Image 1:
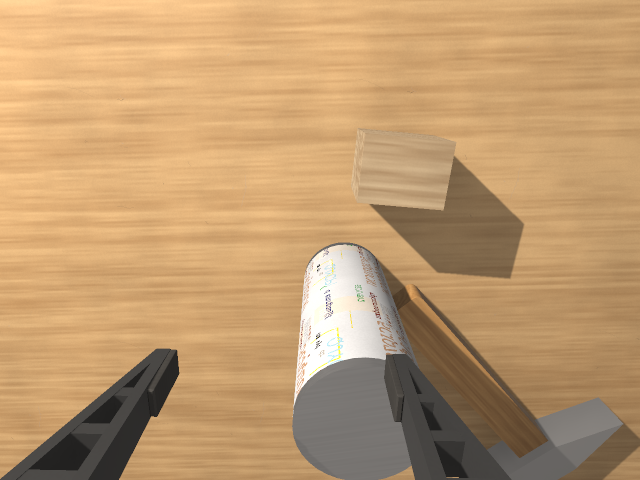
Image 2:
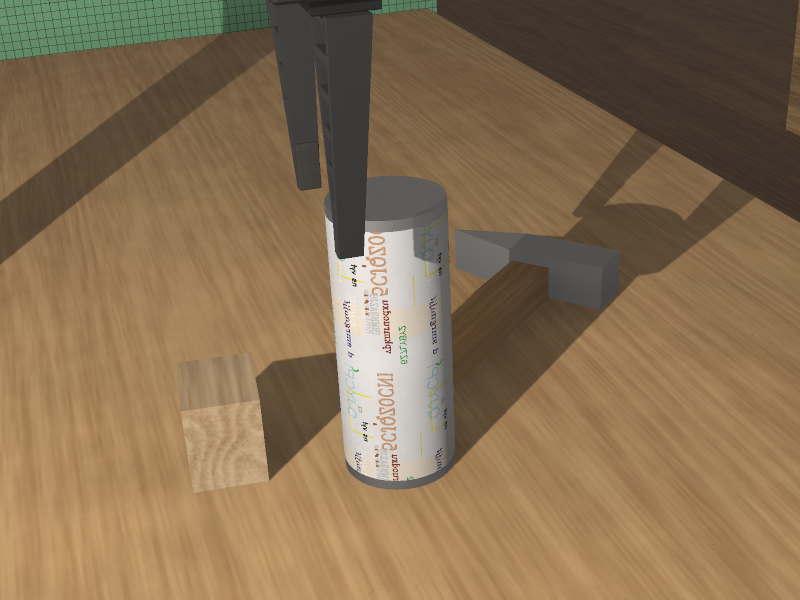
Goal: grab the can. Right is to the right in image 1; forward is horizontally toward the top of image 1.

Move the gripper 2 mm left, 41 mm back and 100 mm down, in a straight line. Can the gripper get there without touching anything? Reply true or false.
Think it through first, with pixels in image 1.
Path of the gripper's tip: (282, 363) to (295, 321)
Height above the table: 141 mm to 40 mm
After 7 mm, a finger hits the can at (381, 371).
Answer: false
